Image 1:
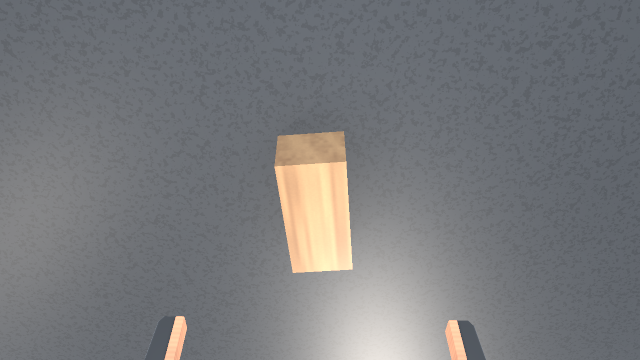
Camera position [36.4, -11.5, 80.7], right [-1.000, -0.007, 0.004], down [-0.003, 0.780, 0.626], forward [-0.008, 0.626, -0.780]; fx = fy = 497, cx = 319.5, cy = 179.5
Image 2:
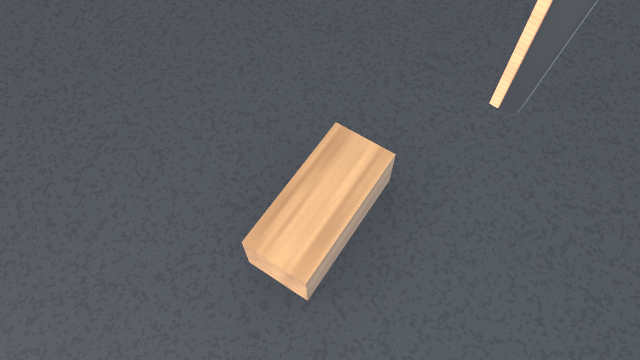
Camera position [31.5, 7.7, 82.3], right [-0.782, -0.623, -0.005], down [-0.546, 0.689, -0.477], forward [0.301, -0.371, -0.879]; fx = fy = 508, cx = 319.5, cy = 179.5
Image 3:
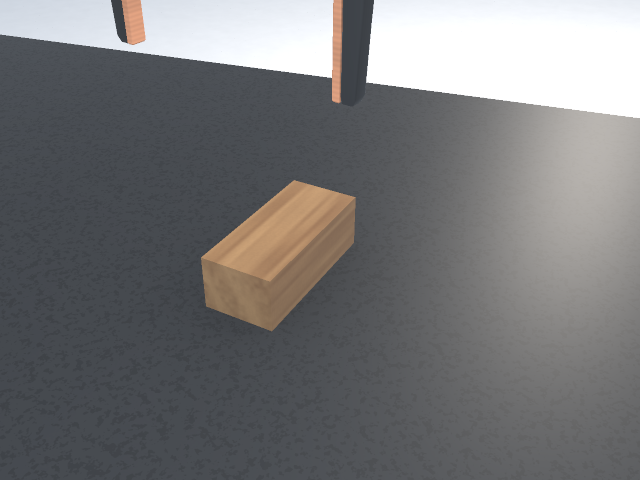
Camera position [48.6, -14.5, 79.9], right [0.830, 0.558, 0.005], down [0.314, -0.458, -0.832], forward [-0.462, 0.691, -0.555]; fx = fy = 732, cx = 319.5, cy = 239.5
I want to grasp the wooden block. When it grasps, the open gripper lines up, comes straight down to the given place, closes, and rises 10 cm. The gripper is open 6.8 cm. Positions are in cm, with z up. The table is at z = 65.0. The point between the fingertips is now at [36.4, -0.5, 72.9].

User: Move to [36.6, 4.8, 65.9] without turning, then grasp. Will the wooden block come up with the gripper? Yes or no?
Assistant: No

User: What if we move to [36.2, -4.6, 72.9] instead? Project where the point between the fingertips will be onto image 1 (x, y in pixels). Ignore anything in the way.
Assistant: [323, 206]

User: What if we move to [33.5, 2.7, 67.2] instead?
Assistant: [390, 247]
